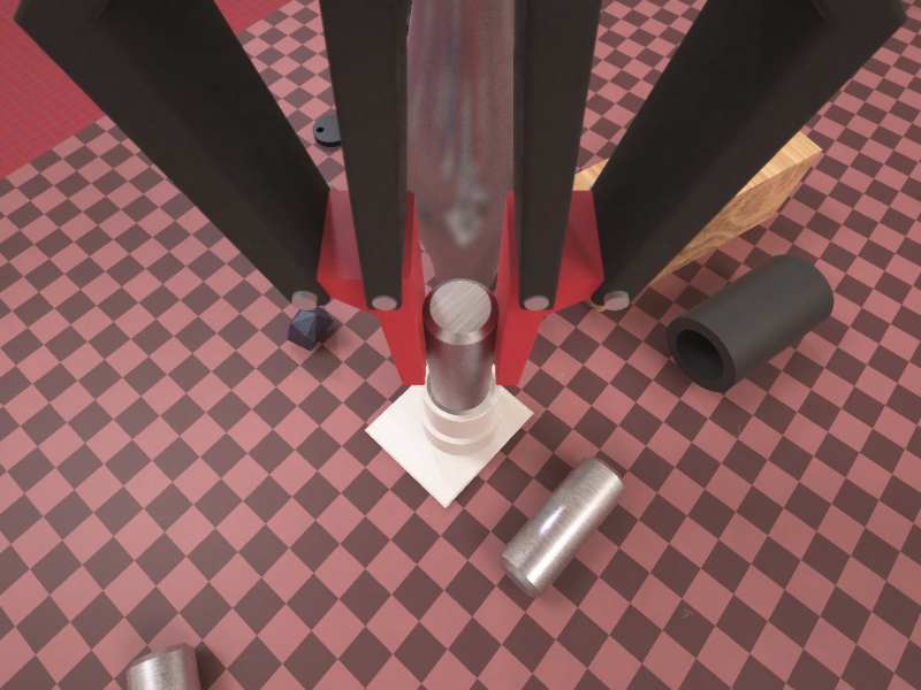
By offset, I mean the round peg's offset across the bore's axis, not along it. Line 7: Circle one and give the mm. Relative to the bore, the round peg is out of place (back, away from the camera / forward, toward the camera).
Forward, toward the camera, 4.1 mm

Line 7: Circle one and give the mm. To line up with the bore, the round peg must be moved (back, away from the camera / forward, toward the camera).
Back, away from the camera, 4.1 mm

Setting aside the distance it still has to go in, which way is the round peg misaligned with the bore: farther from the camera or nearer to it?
Nearer
